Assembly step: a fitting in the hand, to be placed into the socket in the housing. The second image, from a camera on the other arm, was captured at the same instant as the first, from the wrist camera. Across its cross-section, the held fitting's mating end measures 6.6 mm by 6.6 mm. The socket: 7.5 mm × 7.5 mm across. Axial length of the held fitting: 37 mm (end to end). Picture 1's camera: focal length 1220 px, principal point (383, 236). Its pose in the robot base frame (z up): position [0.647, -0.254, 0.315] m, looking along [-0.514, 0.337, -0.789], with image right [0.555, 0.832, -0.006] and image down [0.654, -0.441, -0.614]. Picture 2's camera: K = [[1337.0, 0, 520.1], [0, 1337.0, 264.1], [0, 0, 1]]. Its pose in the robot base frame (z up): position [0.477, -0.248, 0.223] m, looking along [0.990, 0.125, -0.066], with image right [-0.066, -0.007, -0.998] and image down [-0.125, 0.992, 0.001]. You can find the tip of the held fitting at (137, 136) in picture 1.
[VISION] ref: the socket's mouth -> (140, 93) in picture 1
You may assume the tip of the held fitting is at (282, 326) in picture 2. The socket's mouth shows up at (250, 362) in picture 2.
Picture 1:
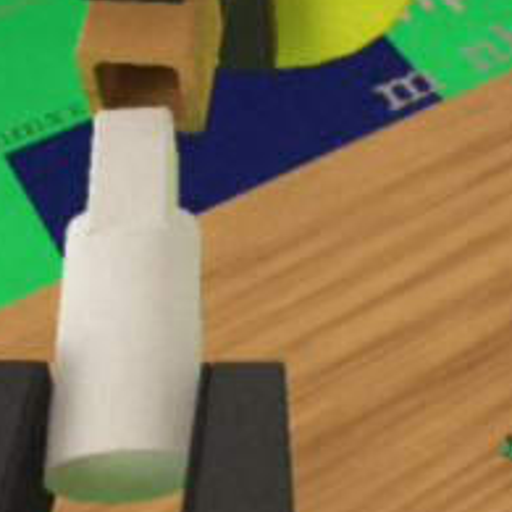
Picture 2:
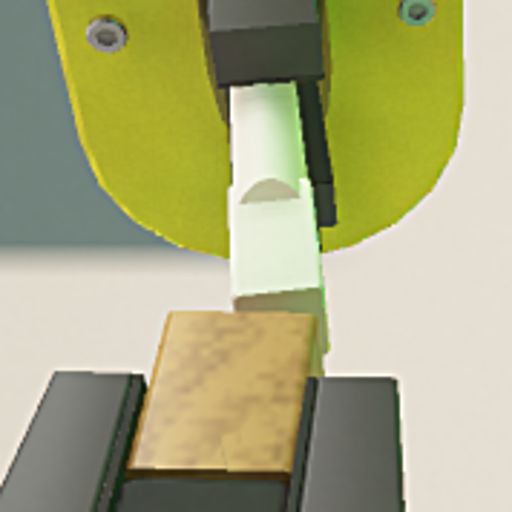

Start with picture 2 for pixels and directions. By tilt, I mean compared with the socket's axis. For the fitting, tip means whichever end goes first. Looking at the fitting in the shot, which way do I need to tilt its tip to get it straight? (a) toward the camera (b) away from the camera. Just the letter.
b

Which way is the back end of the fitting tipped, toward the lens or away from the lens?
Away from the lens

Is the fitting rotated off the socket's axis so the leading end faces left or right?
right

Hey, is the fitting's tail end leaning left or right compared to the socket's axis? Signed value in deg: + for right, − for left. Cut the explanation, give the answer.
-8

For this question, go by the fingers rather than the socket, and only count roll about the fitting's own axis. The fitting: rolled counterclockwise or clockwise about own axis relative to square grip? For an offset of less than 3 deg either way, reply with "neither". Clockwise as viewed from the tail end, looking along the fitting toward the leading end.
neither
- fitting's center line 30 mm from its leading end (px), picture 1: (126, 399)
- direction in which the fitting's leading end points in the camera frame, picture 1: [-0.12, -0.69, 0.71]
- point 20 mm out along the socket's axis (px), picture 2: (286, 176)
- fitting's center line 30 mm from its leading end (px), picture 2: (266, 130)
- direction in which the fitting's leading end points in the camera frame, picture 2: [0.19, 0.55, -0.81]
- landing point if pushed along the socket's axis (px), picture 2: (275, 363)
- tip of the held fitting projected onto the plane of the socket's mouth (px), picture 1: (144, 106)

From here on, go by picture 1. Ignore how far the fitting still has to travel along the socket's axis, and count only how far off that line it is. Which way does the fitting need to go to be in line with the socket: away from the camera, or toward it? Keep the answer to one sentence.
It needs to go toward the camera.

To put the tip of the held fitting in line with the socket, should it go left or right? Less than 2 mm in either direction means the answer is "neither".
neither
